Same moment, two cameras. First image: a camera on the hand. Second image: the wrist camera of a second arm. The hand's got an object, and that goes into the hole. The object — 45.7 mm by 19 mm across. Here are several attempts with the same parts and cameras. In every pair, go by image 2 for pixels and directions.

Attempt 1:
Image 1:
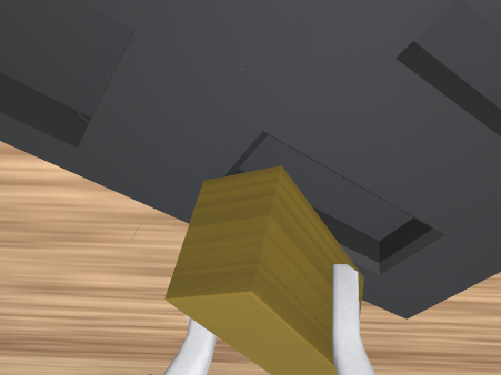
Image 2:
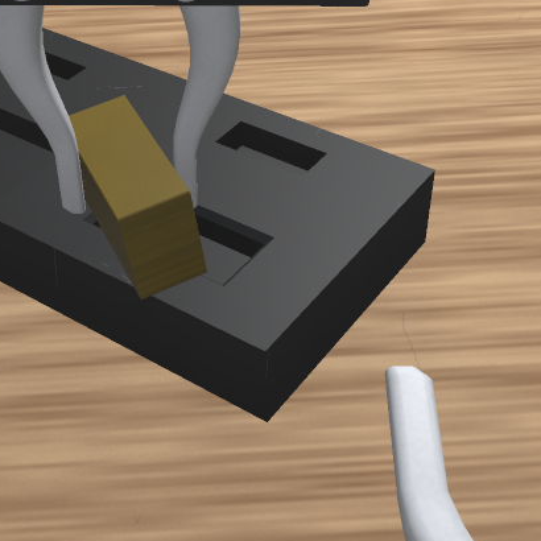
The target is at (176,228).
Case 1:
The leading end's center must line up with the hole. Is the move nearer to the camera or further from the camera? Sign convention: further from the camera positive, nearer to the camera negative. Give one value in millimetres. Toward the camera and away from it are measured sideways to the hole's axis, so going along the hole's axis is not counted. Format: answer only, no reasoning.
+4

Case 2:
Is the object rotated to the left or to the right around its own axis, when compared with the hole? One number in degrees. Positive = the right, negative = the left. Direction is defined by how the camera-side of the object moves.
-30

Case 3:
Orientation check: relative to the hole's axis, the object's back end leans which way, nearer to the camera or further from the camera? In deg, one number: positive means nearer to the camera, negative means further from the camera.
+3

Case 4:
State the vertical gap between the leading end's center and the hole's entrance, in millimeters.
2 mm

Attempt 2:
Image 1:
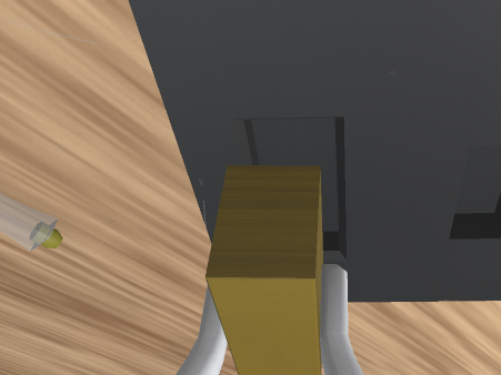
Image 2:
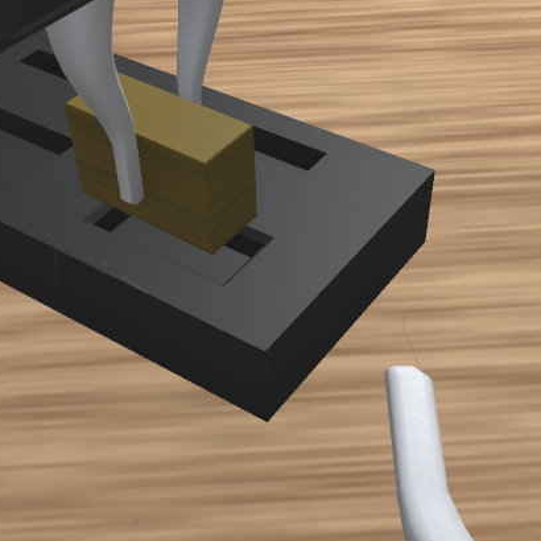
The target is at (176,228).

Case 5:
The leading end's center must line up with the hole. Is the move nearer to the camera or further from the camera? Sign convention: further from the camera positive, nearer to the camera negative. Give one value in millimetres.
+3

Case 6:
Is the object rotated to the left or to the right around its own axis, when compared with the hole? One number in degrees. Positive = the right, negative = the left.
-2

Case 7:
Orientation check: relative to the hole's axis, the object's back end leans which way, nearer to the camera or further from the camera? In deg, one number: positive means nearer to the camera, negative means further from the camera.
0

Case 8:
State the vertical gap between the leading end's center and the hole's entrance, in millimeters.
11 mm

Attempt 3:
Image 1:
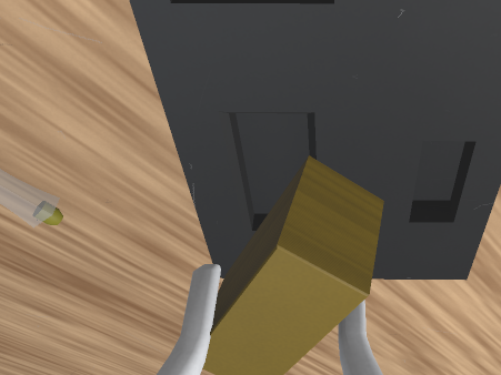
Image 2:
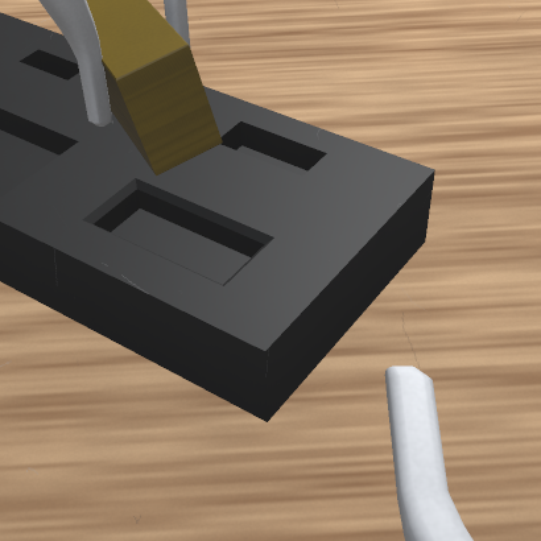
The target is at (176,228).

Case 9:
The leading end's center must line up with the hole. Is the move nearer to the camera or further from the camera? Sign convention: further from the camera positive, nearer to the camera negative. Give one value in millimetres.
-12

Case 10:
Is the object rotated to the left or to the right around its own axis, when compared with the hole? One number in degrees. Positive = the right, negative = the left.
-30

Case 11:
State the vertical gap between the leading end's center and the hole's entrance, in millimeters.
28 mm

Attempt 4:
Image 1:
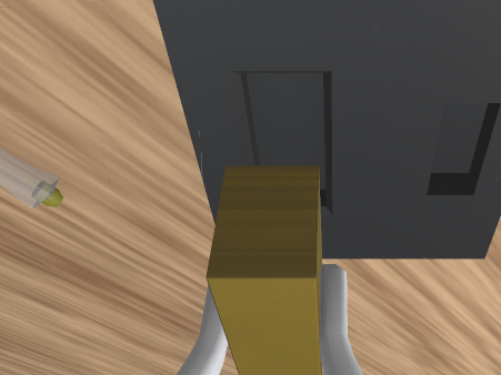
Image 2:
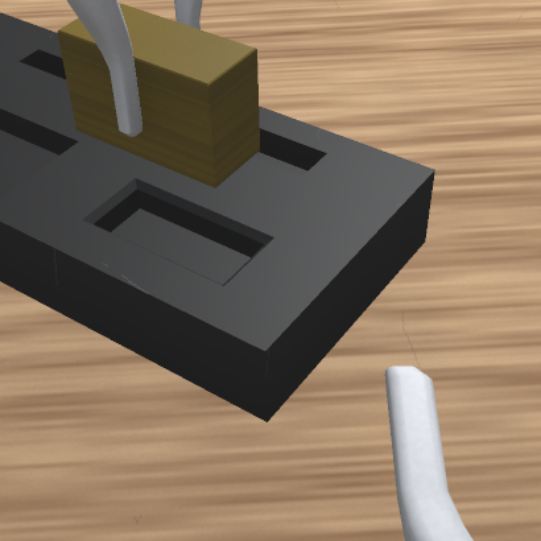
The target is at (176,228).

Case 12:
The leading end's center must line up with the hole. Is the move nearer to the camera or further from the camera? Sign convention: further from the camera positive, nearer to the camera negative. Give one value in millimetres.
0

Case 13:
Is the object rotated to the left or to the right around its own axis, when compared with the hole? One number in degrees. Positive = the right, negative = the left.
0

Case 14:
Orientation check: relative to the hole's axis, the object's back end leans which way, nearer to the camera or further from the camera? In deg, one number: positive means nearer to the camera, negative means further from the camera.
0

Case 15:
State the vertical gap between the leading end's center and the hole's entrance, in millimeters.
29 mm

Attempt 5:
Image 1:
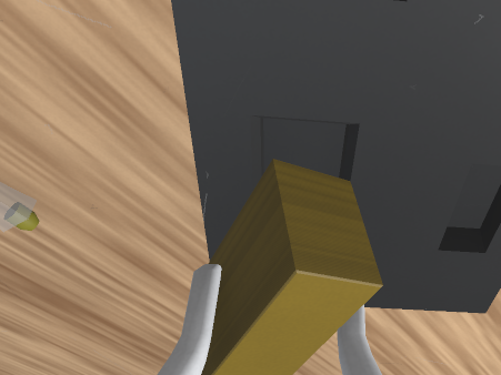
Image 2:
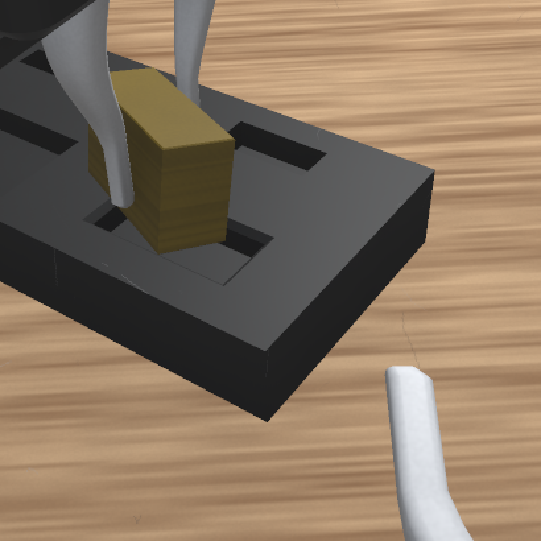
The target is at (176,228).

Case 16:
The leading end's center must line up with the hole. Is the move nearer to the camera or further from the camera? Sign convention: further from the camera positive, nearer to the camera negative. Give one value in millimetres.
+5

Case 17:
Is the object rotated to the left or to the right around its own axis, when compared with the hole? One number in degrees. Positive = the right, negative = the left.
-26

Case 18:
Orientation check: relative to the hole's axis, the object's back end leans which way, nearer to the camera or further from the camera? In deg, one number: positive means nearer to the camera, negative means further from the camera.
-8

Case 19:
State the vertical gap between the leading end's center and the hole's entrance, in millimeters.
13 mm

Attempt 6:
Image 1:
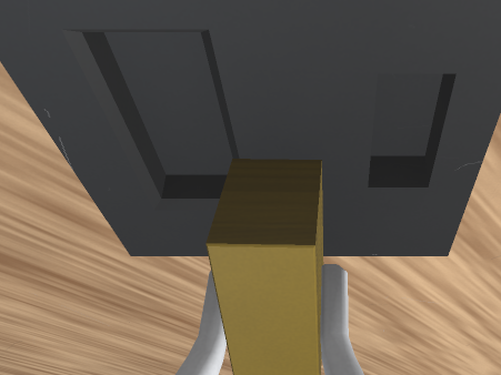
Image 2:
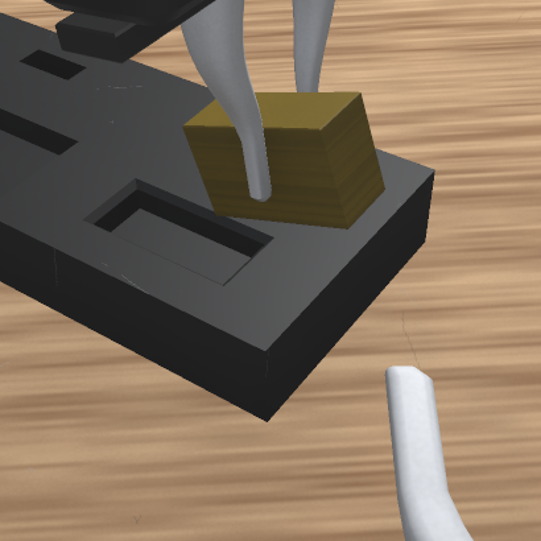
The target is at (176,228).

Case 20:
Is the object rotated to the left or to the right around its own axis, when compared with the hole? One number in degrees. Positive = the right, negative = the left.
0

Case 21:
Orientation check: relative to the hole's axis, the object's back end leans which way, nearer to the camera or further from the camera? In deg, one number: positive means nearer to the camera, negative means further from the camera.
-11

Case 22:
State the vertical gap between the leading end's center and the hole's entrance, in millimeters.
7 mm
